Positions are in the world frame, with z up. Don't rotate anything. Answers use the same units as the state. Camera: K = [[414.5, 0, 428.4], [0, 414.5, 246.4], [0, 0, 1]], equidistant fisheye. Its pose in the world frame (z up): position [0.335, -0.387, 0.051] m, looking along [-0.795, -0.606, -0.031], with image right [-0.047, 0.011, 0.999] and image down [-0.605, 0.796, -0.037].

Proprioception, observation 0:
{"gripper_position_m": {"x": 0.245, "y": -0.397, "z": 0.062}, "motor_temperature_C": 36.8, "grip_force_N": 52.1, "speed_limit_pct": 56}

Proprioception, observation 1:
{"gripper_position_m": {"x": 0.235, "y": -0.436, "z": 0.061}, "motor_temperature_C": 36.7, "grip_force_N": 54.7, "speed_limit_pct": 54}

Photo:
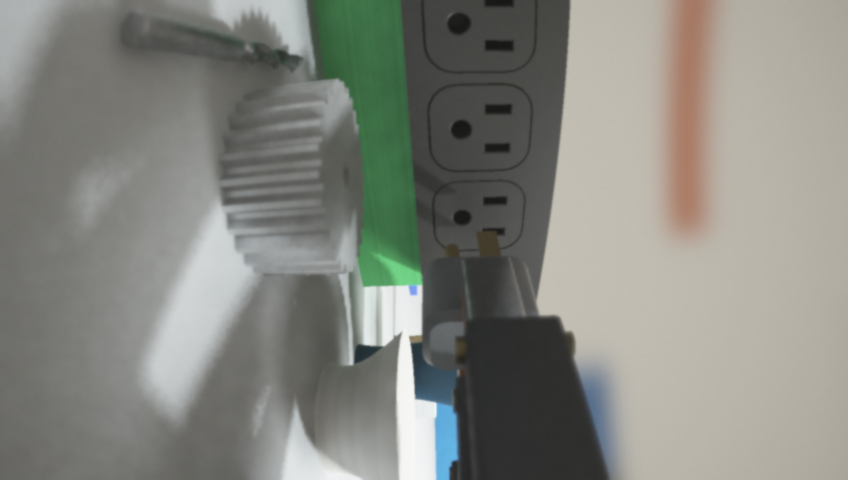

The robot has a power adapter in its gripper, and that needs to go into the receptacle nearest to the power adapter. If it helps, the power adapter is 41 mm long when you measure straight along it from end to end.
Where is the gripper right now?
{"x": 0.235, "y": -0.436, "z": 0.061}
